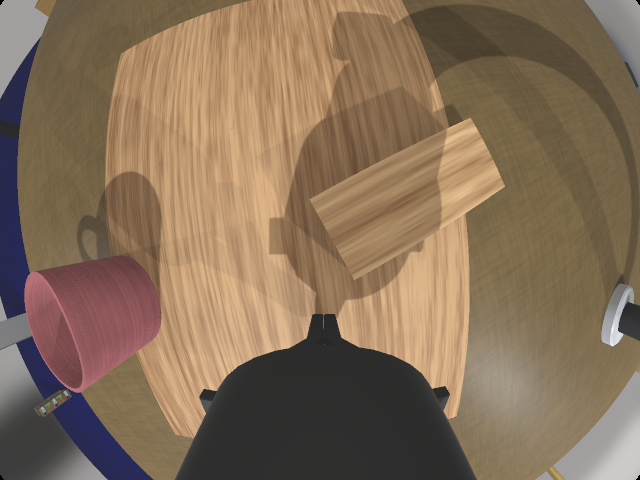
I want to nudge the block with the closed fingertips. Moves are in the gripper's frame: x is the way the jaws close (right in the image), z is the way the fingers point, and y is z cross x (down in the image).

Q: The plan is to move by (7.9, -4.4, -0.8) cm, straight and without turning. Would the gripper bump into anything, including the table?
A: No

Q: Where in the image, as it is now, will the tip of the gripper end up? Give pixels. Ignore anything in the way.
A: (455, 256)

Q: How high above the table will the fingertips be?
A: 2.2 cm

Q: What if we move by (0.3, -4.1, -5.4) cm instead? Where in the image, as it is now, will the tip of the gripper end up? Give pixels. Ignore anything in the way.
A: (332, 301)

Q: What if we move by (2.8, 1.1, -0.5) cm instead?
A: (368, 340)

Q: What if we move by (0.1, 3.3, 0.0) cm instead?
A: (325, 363)

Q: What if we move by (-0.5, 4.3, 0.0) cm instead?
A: (317, 374)

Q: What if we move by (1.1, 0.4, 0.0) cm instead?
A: (340, 329)
